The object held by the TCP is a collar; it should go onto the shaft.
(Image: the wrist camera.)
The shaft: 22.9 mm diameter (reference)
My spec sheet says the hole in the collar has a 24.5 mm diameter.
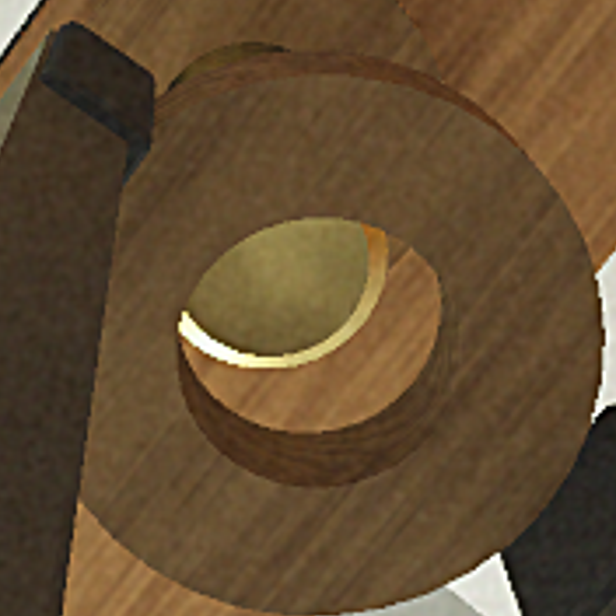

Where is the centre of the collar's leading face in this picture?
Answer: (308, 309)
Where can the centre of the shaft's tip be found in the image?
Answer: (270, 264)
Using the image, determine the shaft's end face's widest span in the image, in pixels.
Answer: 197
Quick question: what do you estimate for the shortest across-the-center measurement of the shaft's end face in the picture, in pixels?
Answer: 186
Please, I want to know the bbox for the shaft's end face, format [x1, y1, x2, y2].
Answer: [171, 169, 369, 357]
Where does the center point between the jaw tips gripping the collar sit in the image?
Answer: (331, 318)
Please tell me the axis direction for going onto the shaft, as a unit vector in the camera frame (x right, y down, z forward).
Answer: [-0.01, -0.21, 0.98]
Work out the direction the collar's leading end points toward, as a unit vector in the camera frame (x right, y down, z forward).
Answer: [-0.01, -0.19, 0.98]
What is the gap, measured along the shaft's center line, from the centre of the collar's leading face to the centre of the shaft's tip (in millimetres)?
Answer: 5.3
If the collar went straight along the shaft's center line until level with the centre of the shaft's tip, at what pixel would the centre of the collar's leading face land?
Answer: (304, 288)
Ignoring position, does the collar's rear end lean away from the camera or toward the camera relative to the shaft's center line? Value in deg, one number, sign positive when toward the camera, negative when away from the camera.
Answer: 1
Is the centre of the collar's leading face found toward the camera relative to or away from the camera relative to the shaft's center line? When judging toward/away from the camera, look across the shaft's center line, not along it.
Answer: Away
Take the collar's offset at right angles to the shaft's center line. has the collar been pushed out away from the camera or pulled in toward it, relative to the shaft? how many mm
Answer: pushed out away from the camera, 2.9 mm
